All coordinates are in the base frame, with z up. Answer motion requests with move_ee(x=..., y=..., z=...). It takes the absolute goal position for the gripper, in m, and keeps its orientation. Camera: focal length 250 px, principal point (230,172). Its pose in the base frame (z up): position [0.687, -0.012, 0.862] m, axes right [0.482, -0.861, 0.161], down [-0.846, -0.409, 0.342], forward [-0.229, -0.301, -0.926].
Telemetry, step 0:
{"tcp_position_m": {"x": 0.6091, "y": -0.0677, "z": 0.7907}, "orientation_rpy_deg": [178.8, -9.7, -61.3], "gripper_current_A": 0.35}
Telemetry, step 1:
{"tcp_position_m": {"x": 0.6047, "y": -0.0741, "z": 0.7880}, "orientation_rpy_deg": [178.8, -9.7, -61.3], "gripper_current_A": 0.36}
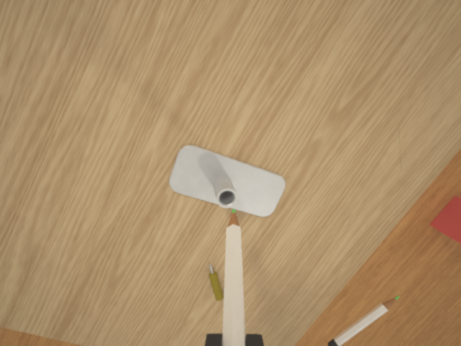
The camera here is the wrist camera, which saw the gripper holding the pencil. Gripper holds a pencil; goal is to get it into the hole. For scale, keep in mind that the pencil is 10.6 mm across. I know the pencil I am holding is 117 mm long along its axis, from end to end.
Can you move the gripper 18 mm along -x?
move_ee(x=0.5867, y=-0.0741, z=0.7880)
